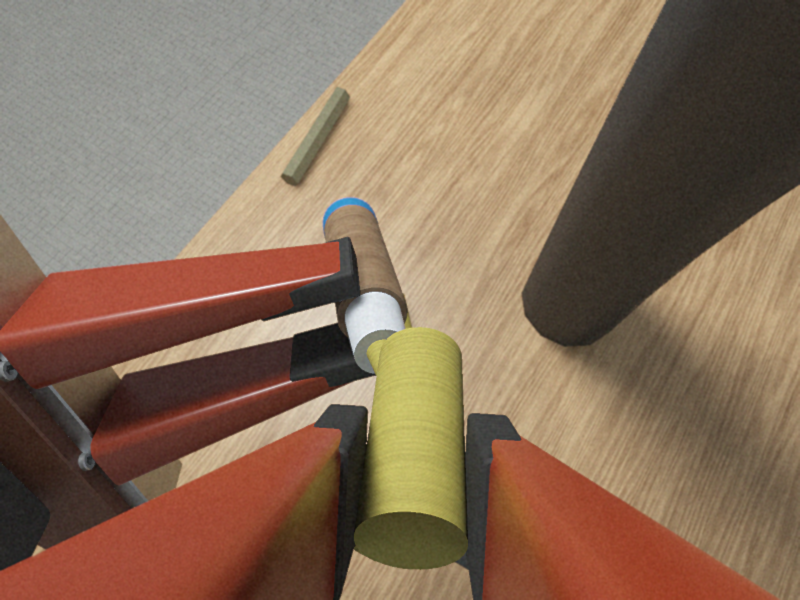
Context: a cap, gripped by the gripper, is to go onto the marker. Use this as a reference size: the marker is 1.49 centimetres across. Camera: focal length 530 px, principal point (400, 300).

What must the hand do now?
Swing the cap's back end 15° right and 2° toward the camera, pivoting on its leading end. Shift the cap 0.80 cm left and 0.59 cm away from the camera. Then push it straight on.
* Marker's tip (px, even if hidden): (389, 380)
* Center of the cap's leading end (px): (420, 357)
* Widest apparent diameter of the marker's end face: 20 px
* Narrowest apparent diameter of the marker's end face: 15 px
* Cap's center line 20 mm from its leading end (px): (416, 434)
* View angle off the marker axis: 42°
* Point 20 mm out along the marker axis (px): (406, 449)
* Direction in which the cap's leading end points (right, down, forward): [0.07, -0.62, 0.78]
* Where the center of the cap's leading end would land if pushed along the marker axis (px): (418, 350)
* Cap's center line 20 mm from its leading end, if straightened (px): (444, 425)
